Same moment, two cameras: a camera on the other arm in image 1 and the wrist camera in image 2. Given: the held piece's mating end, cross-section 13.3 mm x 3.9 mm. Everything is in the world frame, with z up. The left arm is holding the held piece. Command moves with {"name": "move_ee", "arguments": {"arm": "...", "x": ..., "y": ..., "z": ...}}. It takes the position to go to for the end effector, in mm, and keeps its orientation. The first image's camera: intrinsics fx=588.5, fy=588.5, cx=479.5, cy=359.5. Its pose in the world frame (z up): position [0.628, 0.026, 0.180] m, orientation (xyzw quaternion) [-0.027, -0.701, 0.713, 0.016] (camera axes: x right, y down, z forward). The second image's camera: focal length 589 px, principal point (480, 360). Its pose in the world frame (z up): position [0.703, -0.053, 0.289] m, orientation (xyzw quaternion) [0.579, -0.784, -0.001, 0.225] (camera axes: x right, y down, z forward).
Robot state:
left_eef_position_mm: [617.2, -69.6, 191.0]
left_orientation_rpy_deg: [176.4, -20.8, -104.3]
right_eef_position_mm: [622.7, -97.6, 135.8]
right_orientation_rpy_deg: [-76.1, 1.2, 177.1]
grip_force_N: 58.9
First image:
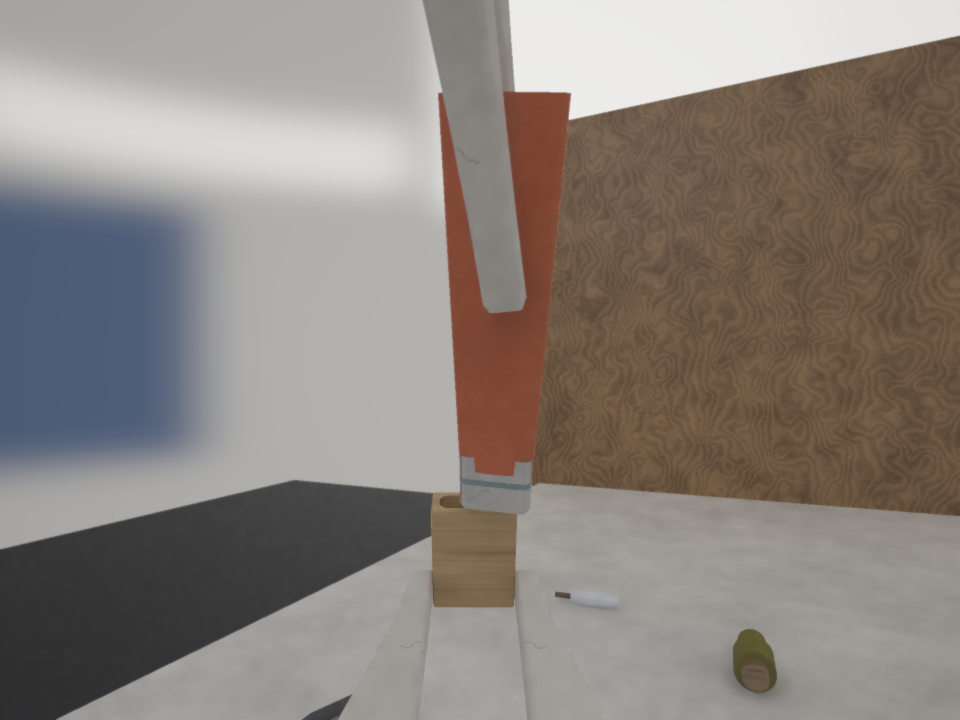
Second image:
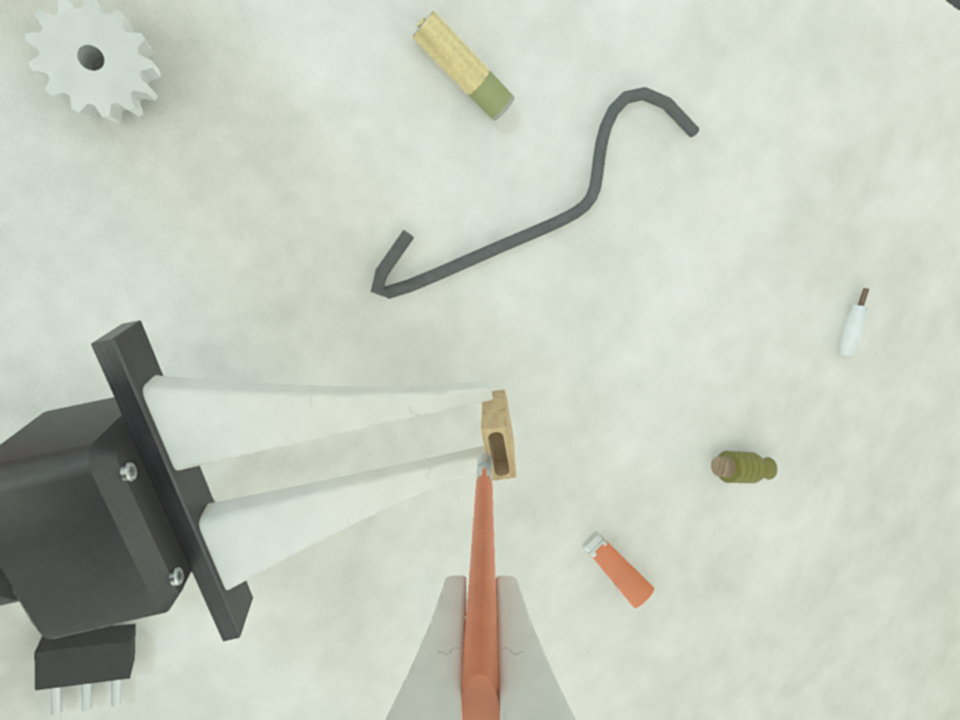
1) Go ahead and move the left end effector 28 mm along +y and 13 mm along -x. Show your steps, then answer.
Now at [617.2, -69.6, 191.0]
Move by [-13.0, 28.0, 0.0]
x: 617.2 - 13.0 = 604.2
y: -69.6 + 28.0 = -41.6
z: 191.0 + 0.0 = 191.0
Answer: {"name": "move_ee", "arguments": {"arm": "left", "x": 604.2, "y": -41.6, "z": 191.0}}

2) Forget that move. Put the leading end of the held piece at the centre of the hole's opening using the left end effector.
{"name": "move_ee", "arguments": {"arm": "left", "x": 620.9, "y": -75.0, "z": 190.7}}

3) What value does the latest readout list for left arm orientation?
[176.4, -20.8, -104.3]
